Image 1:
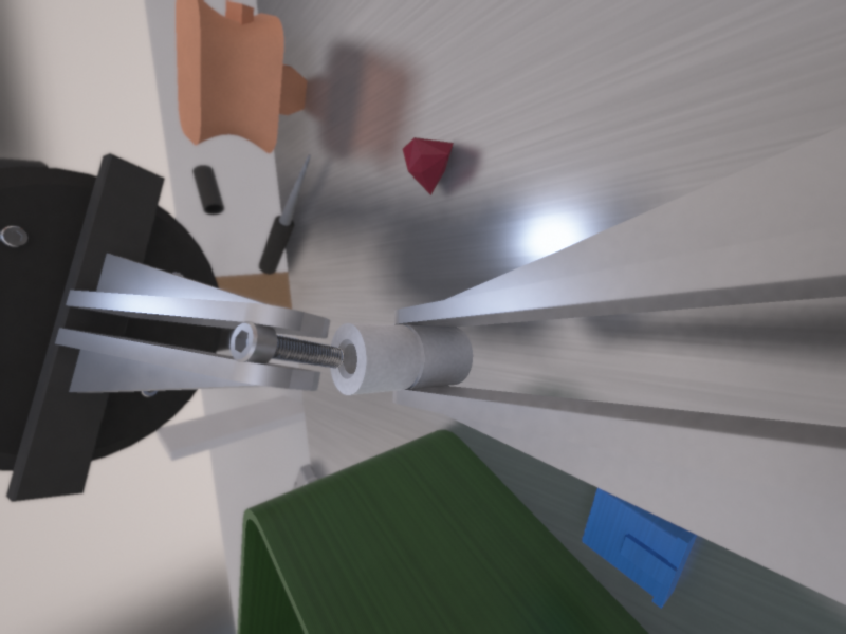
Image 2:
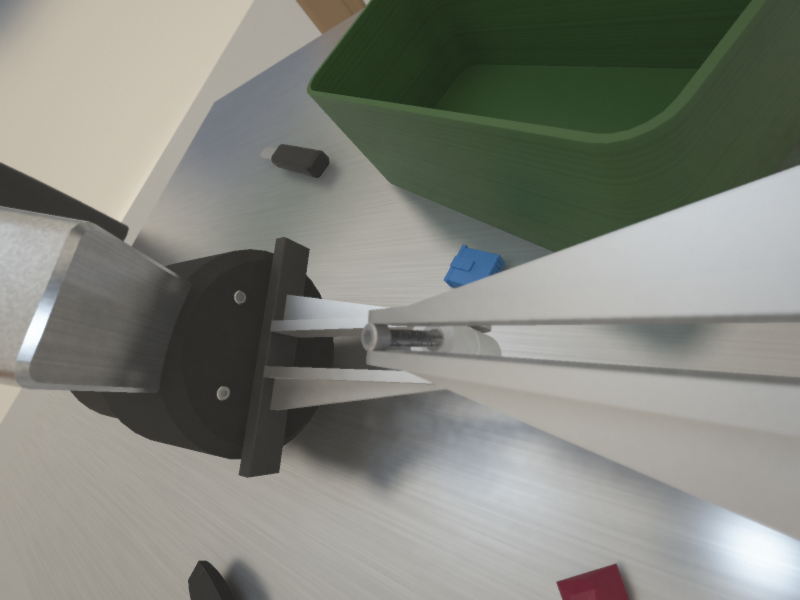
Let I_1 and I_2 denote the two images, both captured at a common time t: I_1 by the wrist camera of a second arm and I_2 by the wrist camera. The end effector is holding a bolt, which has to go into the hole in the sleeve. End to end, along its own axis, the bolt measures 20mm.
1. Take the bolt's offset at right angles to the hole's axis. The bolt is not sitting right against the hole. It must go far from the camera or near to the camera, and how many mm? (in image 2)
Far from the camera, by 2.3 mm.

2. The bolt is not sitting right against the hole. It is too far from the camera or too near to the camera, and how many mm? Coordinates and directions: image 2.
Too near to the camera, by 2.3 mm.

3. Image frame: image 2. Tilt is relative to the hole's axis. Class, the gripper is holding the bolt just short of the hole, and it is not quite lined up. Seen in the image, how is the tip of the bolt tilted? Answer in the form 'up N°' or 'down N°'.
up 13°

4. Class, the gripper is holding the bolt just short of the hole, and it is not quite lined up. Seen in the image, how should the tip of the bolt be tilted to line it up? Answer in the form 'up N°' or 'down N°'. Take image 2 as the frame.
down 13°

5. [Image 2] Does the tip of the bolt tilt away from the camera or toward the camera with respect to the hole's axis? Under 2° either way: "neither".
toward

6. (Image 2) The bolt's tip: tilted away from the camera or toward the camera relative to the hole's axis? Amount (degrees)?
toward, 13°
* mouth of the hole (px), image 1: (346, 359)
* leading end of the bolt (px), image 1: (336, 357)
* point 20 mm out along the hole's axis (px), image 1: (230, 362)
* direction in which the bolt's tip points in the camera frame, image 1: [0.54, 0.20, 0.82]
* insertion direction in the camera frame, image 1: [0.76, 0.04, 0.65]
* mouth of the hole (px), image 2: (431, 339)
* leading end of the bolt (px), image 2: (438, 339)
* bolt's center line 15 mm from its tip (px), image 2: (386, 337)
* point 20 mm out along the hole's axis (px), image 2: (379, 320)
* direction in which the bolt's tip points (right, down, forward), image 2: [0.81, 0.08, 0.58]
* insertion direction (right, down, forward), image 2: [0.61, 0.26, 0.75]
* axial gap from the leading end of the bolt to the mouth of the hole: 0.7 mm
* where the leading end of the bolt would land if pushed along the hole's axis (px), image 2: (439, 339)
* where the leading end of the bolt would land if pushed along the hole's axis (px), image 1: (340, 357)
